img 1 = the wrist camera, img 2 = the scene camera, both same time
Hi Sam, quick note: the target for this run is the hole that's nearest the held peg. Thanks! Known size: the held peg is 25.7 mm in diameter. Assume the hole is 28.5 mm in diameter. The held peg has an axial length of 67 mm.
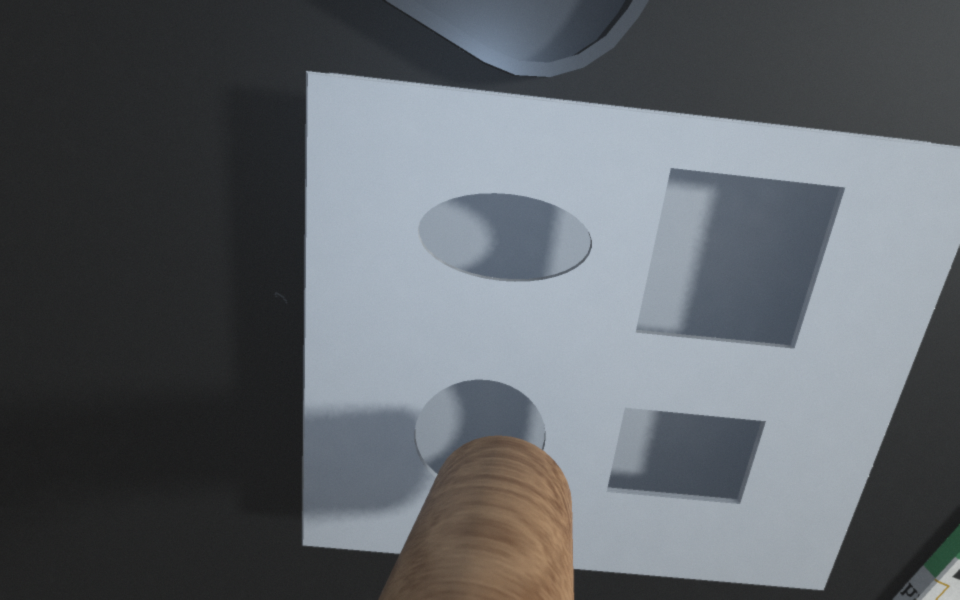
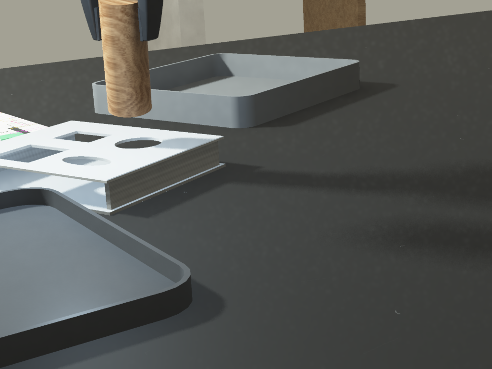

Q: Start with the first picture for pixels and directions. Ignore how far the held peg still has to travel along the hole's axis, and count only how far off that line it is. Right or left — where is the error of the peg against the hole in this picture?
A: Right
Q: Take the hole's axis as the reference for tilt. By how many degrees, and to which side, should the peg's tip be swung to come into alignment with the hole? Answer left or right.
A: 8 degrees, left
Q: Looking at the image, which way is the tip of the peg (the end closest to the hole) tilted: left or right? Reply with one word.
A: right
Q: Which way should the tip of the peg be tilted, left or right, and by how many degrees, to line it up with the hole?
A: Left, 8 degrees
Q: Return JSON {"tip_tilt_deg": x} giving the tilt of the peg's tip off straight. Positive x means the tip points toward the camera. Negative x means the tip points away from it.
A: {"tip_tilt_deg": -11}
